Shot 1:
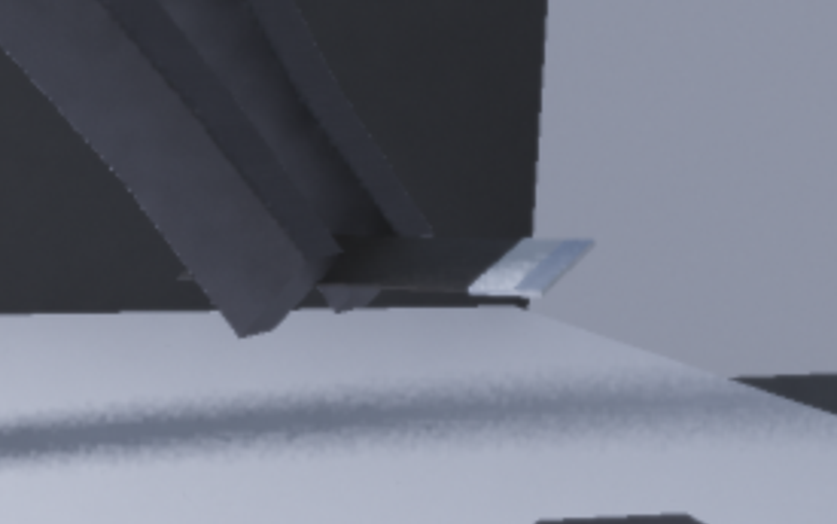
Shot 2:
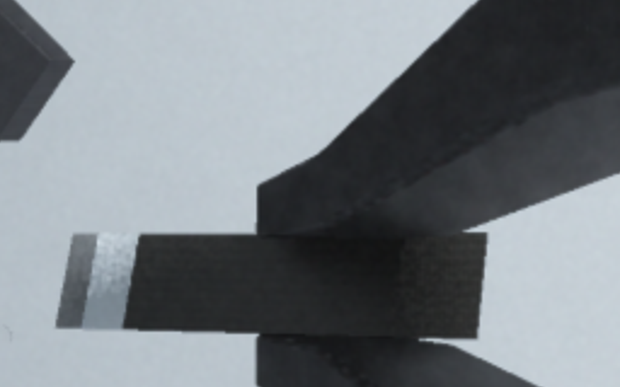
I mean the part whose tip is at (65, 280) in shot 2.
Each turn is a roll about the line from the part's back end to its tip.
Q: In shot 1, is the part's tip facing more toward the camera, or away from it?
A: Toward
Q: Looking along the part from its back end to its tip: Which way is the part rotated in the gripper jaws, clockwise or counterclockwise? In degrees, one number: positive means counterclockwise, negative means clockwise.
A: -19
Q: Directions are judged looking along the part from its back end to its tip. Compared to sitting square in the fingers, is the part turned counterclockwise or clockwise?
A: Clockwise
